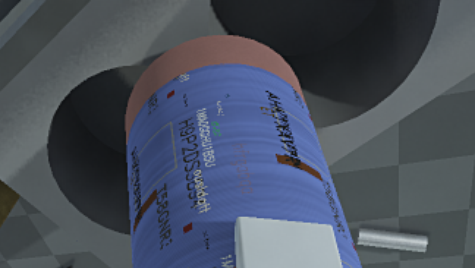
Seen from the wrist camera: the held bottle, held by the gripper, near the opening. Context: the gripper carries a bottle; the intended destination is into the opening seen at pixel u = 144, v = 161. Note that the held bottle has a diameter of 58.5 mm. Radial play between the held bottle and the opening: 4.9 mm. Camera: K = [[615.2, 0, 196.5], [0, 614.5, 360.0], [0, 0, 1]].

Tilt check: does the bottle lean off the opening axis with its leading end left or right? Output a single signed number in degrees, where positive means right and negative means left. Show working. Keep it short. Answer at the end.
Leading end at [214, 120]
30 mm back along its center line: [225, 179]
If it were straight, that would be at [217, 173]
The difference has a component of 8.8 px right
At about 3.32 px/mm, that's 8.8 / 3.32 = 2.7 mm
Its tail end leans asin(2.7 / 30) = 5° that way, so its leading end points left
So: -5
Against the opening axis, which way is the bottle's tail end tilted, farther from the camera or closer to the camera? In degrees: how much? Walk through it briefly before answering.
Leading end at [214, 120]
30 mm back along its center line: [225, 179]
If it were straight, that would be at [217, 173]
The difference has a component of 6.9 px farther from the camera
At about 2.89 px/mm, that's 6.9 / 2.89 = 2.4 mm
Its tail end leans asin(2.4 / 30) = 5° that way, so its leading end points closer to the camera
So: 5° farther
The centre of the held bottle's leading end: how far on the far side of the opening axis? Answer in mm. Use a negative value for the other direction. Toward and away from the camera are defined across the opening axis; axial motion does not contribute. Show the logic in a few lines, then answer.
Leading end at [214, 120], opening at [144, 161]
Gap along the axis ≈ 4.3 mm
Pushed straight in, it lands at [213, 114]
Its miss has a component of 49.1 px closer to the camera
Scale that way ≈ 2.65 px/mm
Offset = 49.1 / 2.65 = 18.5 mm
So: -18.5
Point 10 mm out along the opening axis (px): [143, 177]
